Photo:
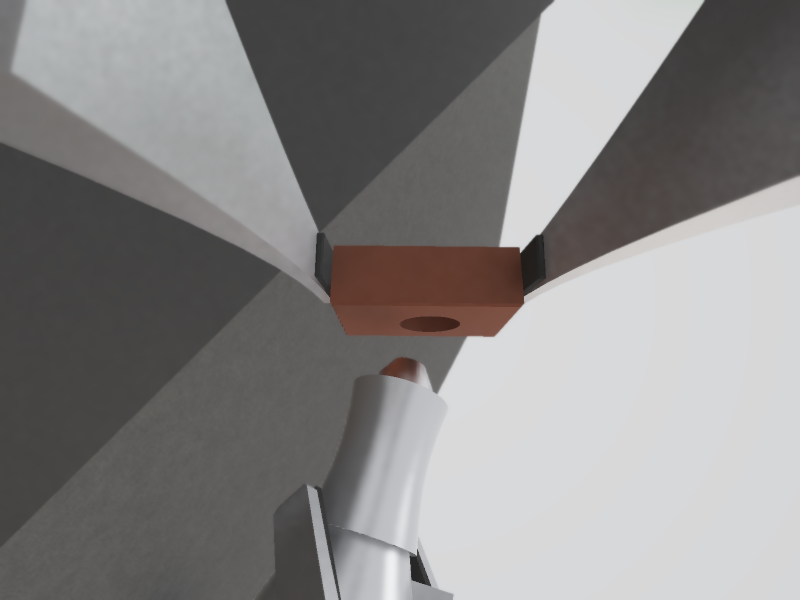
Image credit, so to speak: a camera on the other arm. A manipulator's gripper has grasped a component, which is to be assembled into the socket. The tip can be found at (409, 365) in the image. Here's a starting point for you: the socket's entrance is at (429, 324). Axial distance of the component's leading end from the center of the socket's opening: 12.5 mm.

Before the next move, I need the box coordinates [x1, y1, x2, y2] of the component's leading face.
[393, 357, 425, 373]
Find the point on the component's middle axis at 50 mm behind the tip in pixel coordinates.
(363, 526)
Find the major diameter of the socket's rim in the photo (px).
60 px
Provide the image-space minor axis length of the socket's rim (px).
16 px
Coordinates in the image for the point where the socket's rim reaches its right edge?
(460, 324)
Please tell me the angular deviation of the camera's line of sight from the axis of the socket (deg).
75°
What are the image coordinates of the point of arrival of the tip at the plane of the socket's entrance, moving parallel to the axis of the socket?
(409, 329)
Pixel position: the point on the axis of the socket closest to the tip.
(430, 362)
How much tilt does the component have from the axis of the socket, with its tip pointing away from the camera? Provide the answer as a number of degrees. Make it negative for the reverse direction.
+16
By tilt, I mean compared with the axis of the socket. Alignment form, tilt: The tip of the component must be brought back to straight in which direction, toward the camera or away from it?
The tip must be brought back 16° toward the camera.
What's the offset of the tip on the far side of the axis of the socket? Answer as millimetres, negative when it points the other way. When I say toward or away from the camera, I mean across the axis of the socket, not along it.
+7
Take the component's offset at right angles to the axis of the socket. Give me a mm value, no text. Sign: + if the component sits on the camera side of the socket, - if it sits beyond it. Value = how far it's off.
-7
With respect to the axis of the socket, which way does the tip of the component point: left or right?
right
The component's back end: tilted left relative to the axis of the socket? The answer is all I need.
yes
